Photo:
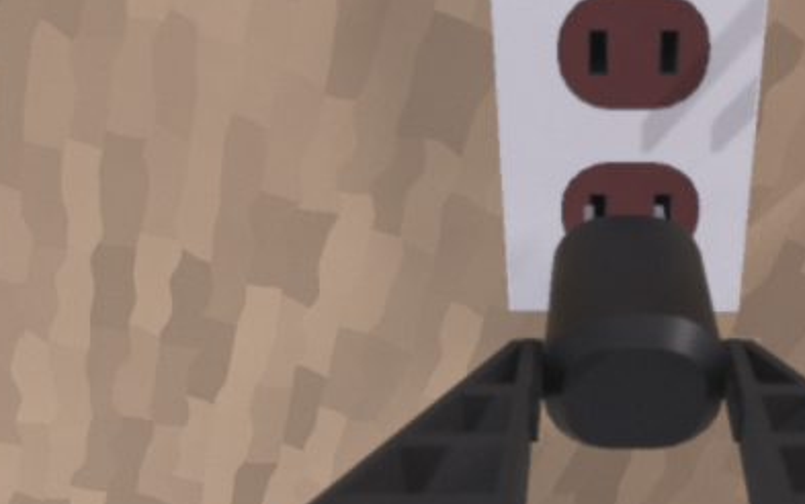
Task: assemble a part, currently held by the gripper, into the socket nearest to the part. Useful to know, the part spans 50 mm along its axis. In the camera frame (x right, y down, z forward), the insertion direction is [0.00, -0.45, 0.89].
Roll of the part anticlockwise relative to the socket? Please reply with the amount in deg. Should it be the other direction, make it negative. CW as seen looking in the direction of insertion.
0
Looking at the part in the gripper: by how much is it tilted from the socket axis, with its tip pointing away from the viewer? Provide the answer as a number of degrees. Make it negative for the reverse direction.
0
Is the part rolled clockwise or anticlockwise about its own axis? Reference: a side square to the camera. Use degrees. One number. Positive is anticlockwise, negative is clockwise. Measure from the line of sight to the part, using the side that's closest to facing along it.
-4
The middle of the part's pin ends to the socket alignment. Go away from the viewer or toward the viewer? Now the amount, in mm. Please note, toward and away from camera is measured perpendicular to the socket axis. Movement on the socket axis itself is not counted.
Away, 3.1 mm
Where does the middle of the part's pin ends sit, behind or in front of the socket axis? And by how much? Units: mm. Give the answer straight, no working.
In front, 3.1 mm
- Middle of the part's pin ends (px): (623, 219)
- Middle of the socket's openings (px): (630, 212)
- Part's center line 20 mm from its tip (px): (627, 277)
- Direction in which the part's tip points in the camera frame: [0.00, -0.45, 0.89]
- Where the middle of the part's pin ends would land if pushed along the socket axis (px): (622, 199)
